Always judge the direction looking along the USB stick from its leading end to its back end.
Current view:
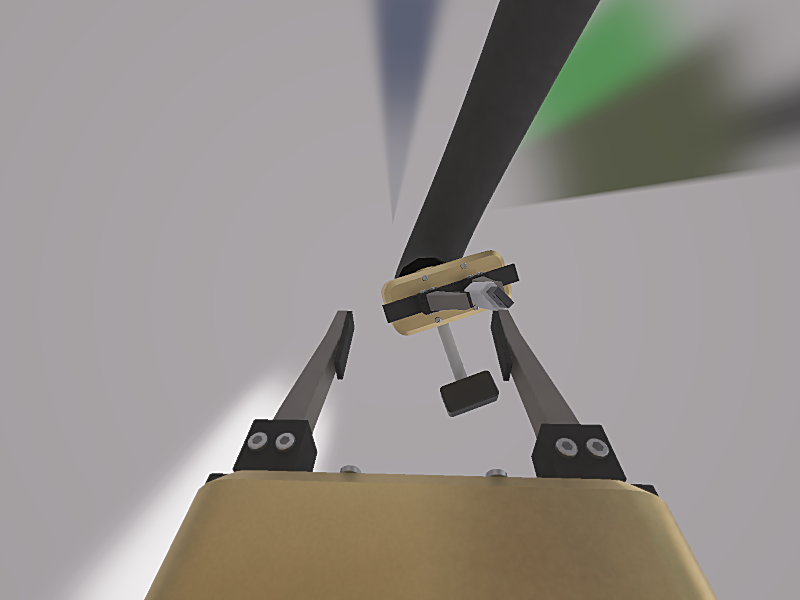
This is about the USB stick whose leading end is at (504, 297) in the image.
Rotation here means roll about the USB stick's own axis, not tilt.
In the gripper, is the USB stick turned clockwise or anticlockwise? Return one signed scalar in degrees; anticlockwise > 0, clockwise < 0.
27
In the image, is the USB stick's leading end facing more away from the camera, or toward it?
Toward
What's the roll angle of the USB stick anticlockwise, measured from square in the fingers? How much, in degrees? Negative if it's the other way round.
27
